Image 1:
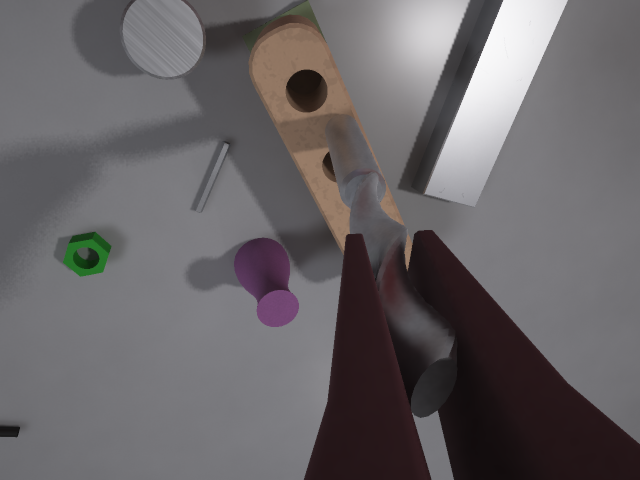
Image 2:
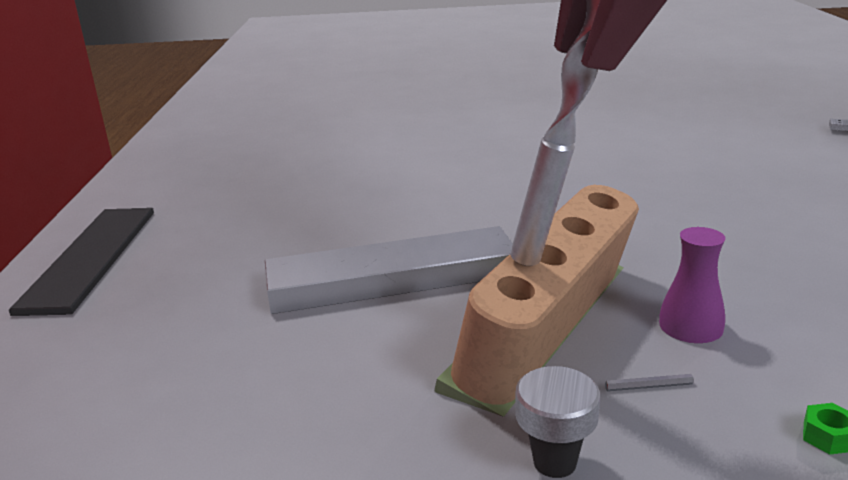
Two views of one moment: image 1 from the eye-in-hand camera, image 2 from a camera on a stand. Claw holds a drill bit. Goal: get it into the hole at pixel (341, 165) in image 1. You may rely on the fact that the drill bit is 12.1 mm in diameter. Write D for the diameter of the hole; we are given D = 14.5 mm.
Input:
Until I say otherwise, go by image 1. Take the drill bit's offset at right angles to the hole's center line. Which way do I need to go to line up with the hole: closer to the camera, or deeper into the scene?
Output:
Deeper into the scene.
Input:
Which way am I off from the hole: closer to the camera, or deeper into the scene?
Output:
Closer to the camera.
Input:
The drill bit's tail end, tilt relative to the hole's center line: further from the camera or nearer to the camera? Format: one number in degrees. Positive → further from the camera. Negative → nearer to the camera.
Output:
+1
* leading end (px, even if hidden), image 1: [341, 130]
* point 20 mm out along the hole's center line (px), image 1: [347, 186]
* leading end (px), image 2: [524, 258]
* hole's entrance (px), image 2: [549, 254]
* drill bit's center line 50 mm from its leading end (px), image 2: [557, 144]
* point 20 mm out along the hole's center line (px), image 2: [562, 212]
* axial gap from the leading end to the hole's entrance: 1.7 mm
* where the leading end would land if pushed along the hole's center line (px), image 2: [523, 262]
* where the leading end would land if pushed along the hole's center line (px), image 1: [341, 128]
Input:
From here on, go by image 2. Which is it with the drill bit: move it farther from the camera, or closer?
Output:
Move it farther from the camera, 10.5 mm.
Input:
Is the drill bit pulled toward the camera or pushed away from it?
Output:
pulled
